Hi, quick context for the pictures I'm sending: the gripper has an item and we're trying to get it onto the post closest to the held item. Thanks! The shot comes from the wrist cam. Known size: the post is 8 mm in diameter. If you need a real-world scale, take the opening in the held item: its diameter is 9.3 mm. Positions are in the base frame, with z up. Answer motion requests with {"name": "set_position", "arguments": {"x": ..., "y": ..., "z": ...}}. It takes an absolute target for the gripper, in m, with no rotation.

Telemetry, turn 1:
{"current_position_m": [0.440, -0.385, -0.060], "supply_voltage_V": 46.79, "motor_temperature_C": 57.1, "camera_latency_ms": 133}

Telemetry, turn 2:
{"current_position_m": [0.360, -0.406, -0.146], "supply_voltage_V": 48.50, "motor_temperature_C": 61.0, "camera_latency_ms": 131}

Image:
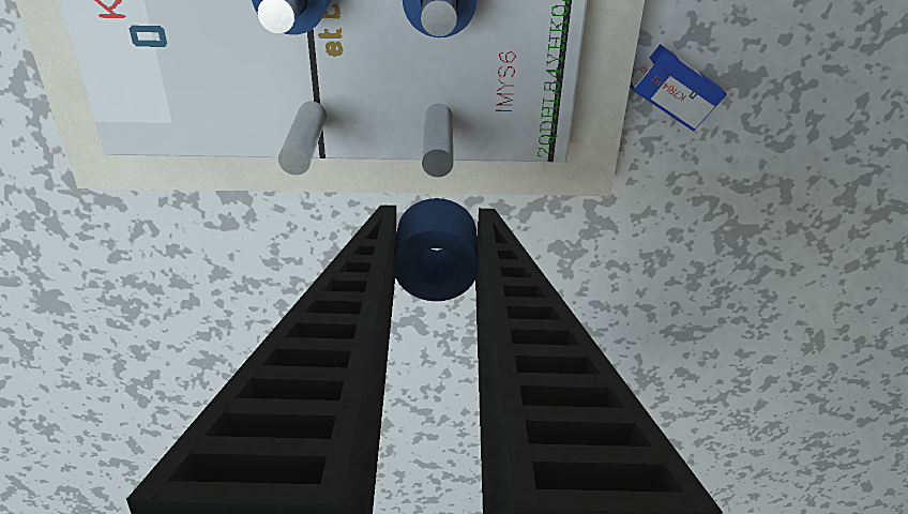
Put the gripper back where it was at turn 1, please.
{"name": "set_position", "arguments": {"x": 0.440, "y": -0.385, "z": -0.060}}
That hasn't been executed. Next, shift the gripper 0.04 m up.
{"name": "set_position", "arguments": {"x": 0.360, "y": -0.406, "z": -0.106}}
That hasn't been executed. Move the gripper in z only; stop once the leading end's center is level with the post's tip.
{"name": "set_position", "arguments": {"x": 0.360, "y": -0.406, "z": -0.171}}
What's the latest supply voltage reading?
48.50 V
